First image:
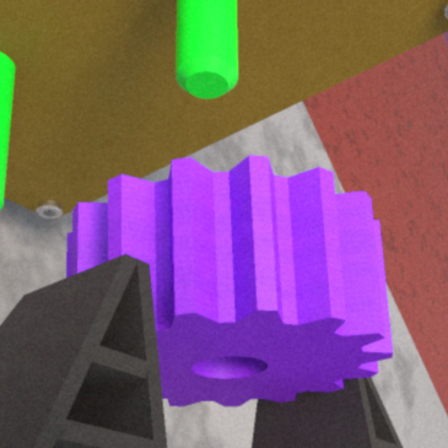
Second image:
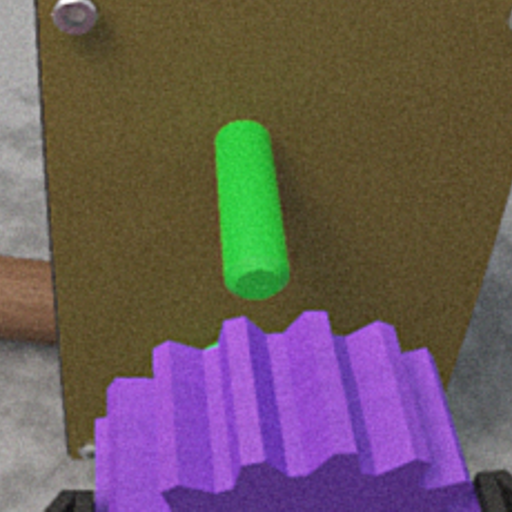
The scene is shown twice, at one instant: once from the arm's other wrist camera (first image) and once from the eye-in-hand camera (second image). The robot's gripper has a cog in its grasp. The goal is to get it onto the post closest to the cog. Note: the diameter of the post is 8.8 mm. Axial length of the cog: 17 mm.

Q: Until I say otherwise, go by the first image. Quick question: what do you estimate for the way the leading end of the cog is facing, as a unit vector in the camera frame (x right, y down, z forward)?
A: [-0.05, -0.95, 0.30]
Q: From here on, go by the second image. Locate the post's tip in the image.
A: x=257, y=284
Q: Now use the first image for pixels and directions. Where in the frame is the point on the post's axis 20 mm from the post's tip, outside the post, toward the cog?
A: x=207, y=211
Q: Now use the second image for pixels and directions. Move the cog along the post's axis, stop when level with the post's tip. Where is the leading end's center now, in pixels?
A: x=256, y=268
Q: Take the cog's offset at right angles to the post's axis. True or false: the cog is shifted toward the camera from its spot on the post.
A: True
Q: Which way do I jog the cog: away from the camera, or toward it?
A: away
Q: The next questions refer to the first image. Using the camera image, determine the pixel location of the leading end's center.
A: x=224, y=237
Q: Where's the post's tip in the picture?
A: x=207, y=85
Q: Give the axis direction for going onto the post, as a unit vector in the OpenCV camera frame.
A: [-0.02, -0.94, 0.33]
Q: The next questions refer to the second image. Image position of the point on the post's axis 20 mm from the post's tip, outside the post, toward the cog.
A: x=269, y=403
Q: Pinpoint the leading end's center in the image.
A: x=271, y=423
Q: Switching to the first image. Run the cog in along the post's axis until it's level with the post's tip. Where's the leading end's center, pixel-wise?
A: x=222, y=74
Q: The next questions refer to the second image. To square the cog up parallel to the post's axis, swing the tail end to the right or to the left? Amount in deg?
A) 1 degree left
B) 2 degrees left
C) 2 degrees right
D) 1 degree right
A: B
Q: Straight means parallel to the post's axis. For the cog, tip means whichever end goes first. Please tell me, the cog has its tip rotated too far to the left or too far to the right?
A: Too far to the left.
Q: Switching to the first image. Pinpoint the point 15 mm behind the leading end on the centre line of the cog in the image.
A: x=229, y=349
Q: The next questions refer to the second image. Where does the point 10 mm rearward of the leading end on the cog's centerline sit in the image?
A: x=282, y=496
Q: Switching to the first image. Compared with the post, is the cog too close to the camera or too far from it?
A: Too close
